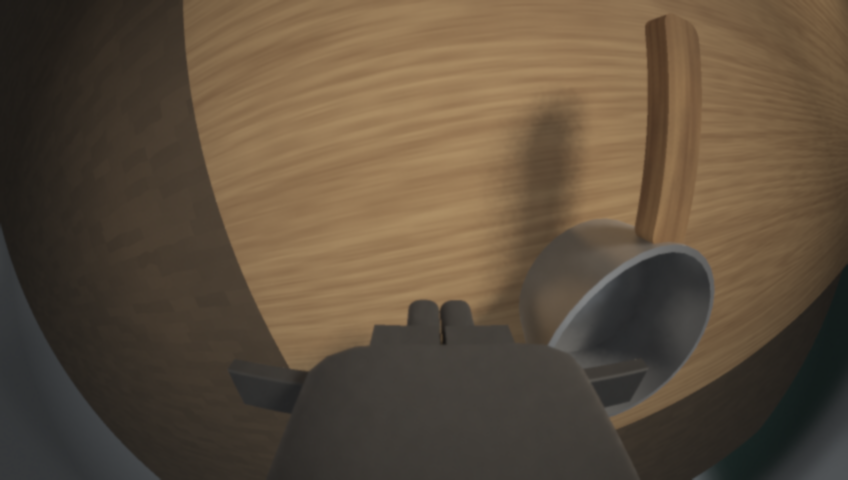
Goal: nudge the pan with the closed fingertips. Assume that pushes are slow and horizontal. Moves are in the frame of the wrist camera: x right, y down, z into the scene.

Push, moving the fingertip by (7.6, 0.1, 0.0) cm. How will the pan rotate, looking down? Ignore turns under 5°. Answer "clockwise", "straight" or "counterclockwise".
clockwise

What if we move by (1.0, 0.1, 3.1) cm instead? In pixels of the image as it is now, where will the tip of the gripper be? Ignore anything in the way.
(456, 296)

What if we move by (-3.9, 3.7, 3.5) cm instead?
(366, 356)
